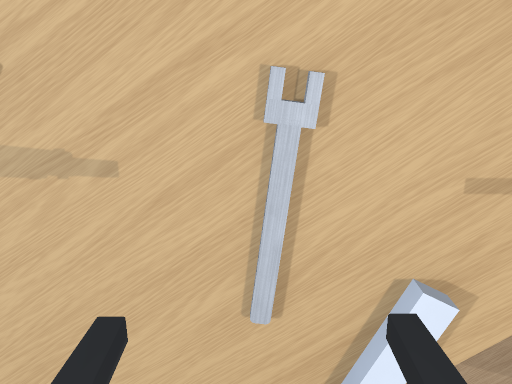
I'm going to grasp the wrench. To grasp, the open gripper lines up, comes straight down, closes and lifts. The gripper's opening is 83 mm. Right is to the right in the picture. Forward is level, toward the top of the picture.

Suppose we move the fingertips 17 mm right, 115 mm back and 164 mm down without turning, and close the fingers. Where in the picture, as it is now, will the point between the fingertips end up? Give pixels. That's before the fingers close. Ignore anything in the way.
(278, 331)

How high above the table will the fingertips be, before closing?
3 mm

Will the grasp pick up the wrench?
No.

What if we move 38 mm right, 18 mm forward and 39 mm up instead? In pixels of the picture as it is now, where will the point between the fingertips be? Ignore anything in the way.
(427, 363)

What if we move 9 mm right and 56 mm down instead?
(277, 252)
